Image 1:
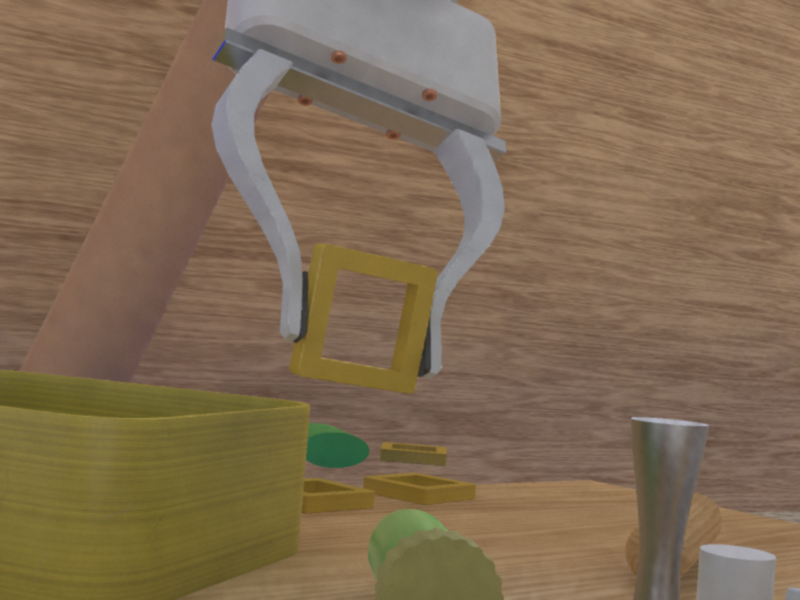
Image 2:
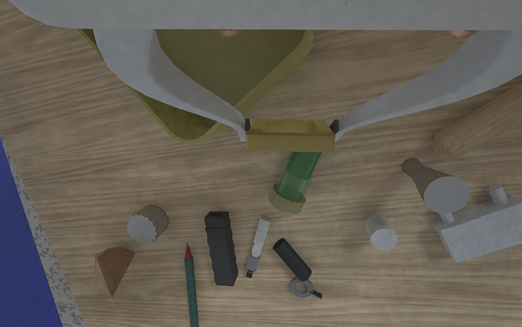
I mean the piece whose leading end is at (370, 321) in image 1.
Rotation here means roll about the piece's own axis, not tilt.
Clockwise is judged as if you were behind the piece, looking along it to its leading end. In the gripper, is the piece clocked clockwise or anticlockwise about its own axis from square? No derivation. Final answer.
clockwise

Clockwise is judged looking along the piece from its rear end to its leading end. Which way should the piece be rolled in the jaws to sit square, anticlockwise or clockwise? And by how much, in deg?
anticlockwise, 5°

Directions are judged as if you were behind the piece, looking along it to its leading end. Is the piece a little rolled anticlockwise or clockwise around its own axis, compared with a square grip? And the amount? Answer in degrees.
clockwise, 5°

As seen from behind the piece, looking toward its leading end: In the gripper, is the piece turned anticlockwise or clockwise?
clockwise
